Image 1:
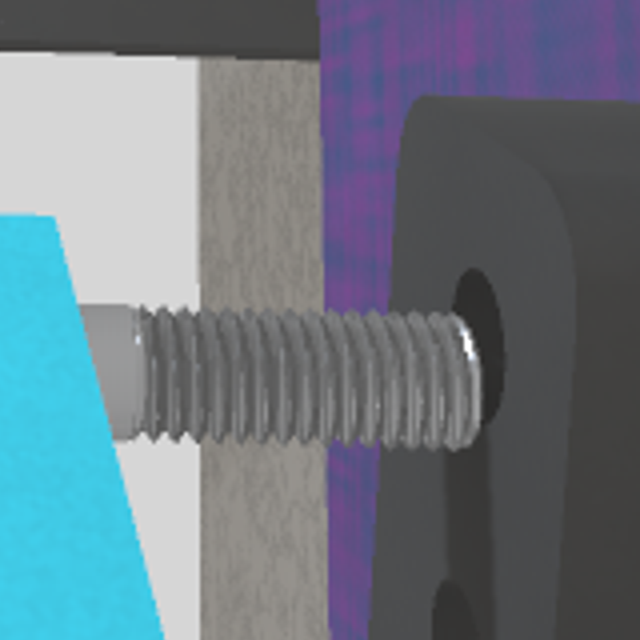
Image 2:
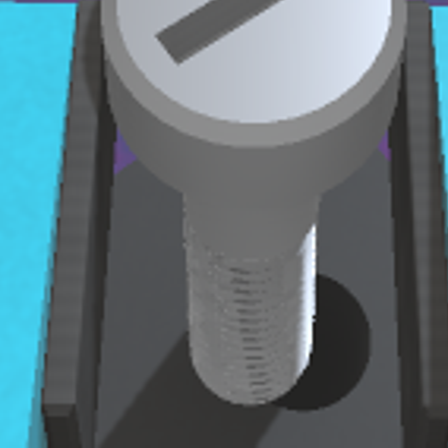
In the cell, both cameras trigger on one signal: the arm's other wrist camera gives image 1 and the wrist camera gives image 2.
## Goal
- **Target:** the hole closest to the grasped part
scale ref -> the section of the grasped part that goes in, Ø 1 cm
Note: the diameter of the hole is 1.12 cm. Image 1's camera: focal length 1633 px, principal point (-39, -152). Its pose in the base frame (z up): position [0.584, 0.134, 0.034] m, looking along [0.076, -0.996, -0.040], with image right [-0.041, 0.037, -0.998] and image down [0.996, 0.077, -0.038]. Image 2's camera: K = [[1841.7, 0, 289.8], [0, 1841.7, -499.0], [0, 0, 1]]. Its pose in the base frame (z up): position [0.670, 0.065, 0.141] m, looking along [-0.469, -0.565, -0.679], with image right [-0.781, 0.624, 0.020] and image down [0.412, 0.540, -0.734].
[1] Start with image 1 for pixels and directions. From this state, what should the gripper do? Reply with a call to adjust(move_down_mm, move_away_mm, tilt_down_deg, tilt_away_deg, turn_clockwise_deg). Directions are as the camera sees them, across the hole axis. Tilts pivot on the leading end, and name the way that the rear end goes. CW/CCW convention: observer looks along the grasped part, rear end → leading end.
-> adjust(-2.5, -3.4, 0, 0, 0)
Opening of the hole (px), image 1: (476, 345)
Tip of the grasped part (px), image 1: (461, 380)
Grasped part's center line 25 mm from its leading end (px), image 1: (130, 372)
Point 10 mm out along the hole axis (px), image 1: (342, 341)
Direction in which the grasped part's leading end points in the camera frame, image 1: [1.00, 0.04, 0.04]
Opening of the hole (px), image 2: (302, 339)
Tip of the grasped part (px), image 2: (249, 344)
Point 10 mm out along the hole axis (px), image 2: (305, 284)
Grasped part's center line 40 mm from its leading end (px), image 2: (253, 87)
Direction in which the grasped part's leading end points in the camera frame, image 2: [-0.02, 0.73, 0.68]
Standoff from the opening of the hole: 0 mm
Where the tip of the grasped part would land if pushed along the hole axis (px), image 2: (249, 345)
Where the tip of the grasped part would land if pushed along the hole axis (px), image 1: (463, 380)
